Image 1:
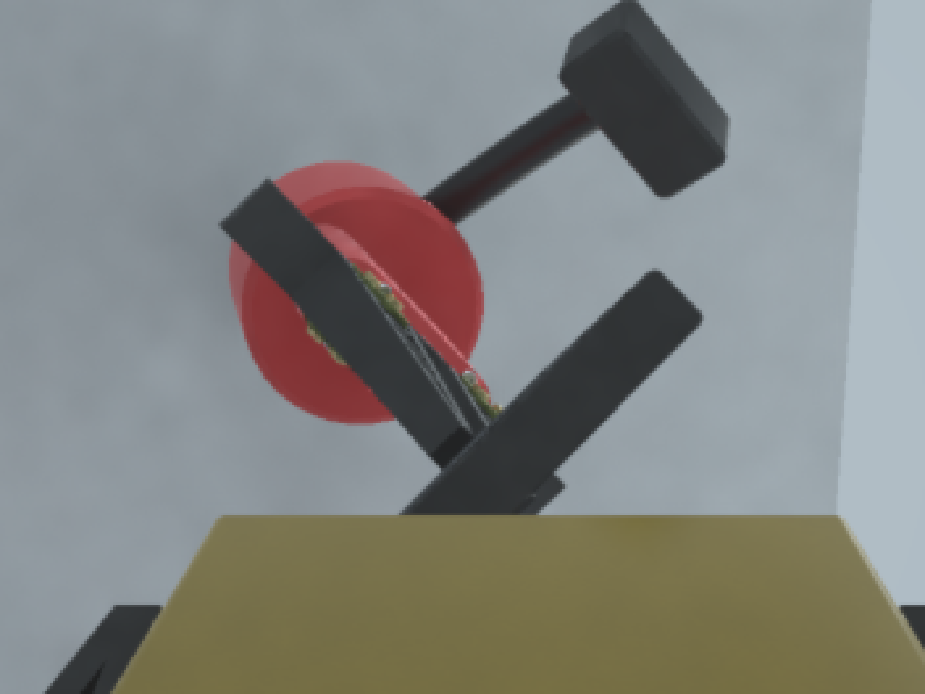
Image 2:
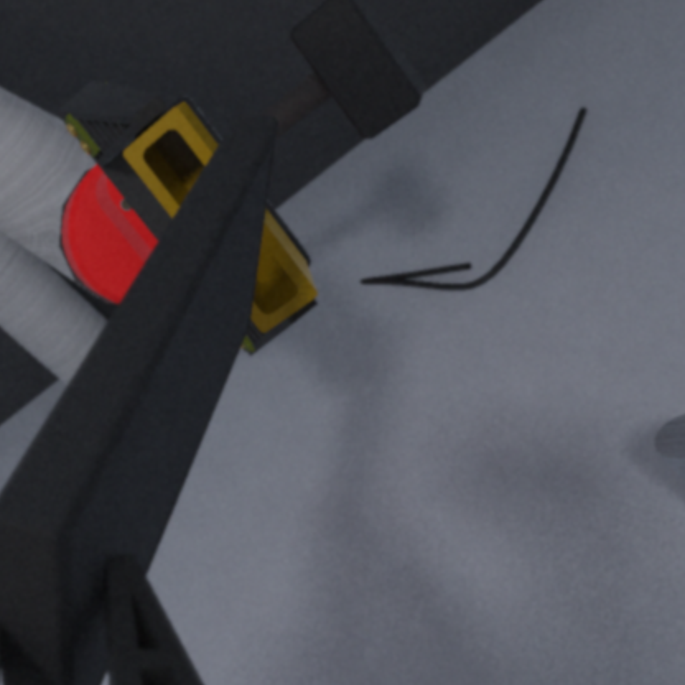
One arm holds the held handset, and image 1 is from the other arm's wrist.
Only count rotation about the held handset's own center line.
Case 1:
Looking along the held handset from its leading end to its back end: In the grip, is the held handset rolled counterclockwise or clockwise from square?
Clockwise
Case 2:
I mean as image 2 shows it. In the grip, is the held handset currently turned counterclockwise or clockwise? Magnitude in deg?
Counterclockwise, 2°
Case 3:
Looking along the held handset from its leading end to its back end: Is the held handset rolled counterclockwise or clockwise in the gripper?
Clockwise
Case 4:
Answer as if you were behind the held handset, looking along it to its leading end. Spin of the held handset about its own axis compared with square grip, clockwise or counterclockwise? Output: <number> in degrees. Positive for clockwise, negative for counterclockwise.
-2
